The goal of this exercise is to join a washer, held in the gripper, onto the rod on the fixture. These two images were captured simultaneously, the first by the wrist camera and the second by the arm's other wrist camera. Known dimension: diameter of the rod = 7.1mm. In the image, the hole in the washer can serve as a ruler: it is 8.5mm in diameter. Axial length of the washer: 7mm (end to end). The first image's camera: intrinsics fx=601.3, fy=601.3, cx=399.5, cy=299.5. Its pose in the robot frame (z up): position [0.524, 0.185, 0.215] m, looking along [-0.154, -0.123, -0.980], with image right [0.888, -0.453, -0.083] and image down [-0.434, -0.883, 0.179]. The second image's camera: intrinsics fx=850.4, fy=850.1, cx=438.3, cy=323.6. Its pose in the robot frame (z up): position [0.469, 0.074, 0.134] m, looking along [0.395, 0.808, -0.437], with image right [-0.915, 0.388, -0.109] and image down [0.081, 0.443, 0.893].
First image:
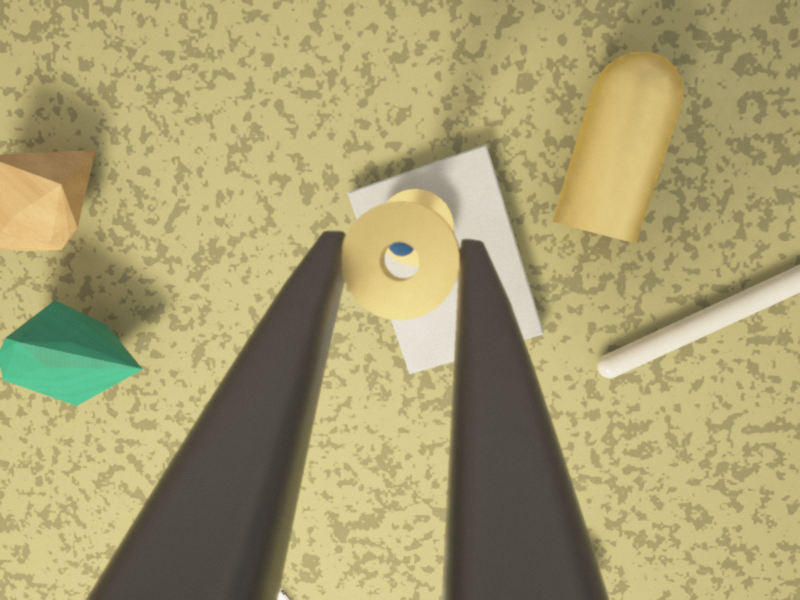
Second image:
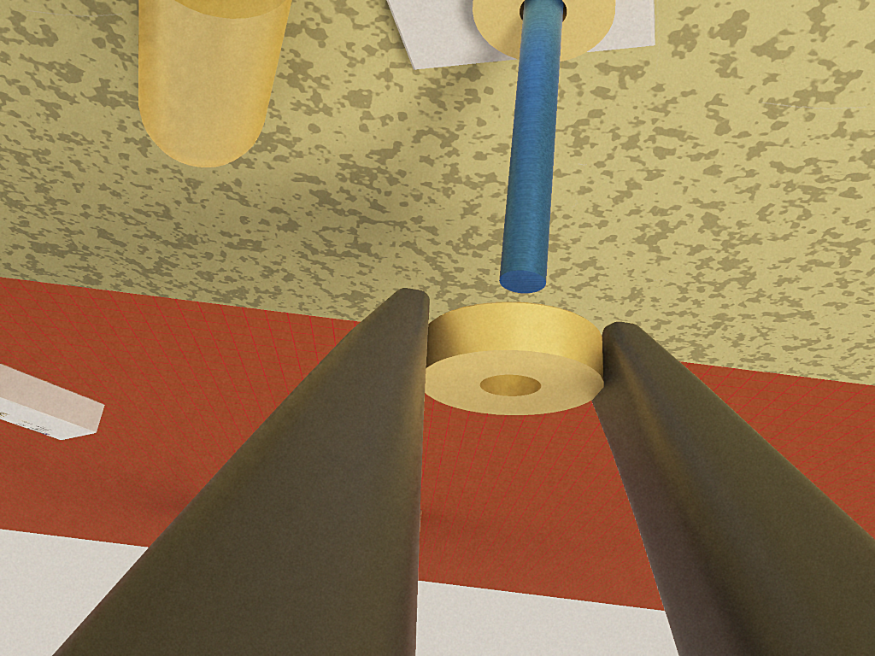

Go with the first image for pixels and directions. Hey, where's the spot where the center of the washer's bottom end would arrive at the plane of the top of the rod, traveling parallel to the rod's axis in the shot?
(407, 253)
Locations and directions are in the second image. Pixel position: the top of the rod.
(522, 282)
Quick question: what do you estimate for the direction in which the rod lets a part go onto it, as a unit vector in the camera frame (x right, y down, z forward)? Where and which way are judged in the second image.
[0.11, -0.89, 0.44]
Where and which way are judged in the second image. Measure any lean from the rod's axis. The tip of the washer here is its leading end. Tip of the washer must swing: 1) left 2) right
2
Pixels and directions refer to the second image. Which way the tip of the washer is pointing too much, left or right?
It points too much to the left.
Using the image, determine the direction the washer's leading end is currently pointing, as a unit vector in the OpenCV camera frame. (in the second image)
[0.05, -0.91, 0.41]
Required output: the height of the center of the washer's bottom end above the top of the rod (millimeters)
11.2 mm
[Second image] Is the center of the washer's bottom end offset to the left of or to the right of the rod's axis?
left
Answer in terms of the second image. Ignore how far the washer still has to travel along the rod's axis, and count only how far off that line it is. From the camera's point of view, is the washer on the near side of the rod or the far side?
The near side.
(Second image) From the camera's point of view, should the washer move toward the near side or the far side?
Toward the far side.
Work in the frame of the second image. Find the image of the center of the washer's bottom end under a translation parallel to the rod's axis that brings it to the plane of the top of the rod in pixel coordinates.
(516, 272)
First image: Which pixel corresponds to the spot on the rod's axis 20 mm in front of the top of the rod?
(394, 250)
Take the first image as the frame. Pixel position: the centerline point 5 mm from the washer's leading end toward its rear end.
(400, 260)
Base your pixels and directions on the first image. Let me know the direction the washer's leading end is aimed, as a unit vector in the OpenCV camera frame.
[0.15, -0.16, 0.98]
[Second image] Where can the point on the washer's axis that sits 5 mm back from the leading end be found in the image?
(510, 373)
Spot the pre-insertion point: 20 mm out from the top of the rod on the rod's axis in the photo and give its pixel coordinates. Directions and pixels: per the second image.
(513, 406)
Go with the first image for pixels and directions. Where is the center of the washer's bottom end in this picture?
(403, 258)
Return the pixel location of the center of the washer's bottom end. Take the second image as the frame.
(511, 340)
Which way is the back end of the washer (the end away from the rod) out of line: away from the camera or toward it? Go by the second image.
Away from the camera
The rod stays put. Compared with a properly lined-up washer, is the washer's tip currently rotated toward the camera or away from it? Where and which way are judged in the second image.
The tip is rotated 2° toward the camera.
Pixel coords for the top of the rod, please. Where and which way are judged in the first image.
(401, 242)
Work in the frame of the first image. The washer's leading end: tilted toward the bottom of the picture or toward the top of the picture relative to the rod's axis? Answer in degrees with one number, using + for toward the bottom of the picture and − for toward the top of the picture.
1
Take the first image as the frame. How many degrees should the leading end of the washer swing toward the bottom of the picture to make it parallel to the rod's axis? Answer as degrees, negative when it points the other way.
-1
